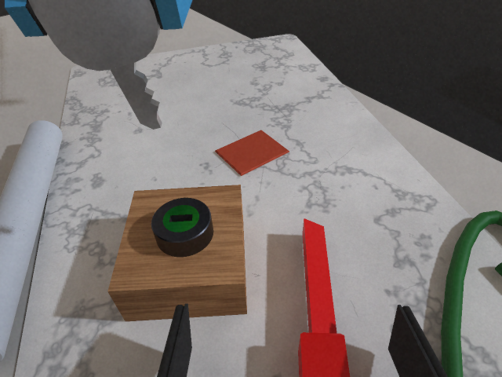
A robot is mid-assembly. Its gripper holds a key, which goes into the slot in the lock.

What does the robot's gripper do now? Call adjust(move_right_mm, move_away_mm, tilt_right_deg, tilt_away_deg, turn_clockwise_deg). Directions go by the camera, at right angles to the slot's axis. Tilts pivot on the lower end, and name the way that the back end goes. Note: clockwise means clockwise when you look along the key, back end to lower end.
adjust(0.0, 1.1, 12, -5, 0)

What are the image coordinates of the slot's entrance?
(181, 218)

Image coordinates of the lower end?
(157, 126)

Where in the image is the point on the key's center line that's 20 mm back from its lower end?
(125, 64)

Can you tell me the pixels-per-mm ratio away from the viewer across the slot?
1.9

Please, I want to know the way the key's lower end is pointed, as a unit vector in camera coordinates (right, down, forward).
[0.26, 0.70, 0.66]

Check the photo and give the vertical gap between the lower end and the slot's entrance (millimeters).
42.8 mm

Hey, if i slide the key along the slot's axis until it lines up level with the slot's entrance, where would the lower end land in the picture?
(181, 220)
